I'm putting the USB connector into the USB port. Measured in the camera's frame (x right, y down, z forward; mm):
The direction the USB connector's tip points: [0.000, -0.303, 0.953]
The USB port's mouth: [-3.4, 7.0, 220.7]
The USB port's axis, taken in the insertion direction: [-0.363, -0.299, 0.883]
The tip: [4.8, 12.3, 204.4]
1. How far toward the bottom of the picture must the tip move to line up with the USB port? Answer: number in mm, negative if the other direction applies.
0.2
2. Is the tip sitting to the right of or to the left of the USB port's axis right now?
Right
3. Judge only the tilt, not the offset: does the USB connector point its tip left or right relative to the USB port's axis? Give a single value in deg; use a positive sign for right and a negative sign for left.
21
